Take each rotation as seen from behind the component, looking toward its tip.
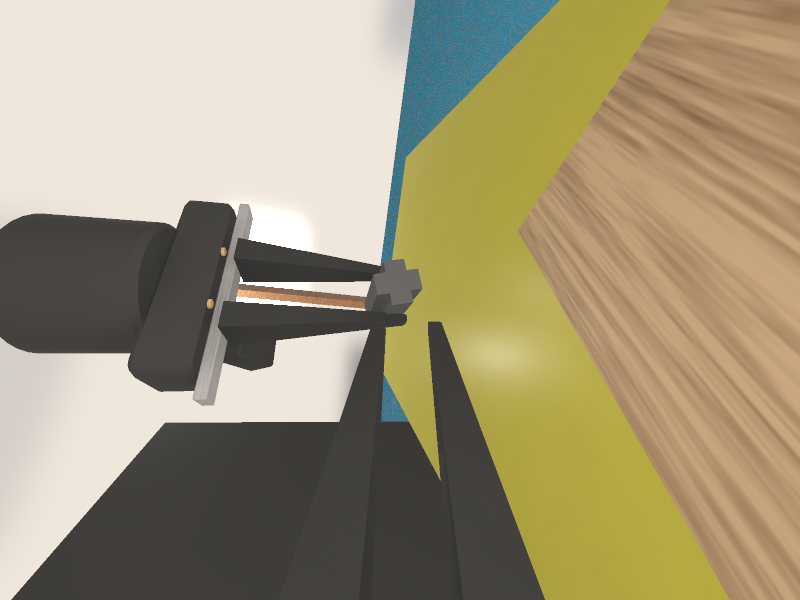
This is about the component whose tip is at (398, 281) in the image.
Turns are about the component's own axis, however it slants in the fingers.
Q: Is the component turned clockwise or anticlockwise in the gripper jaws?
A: clockwise
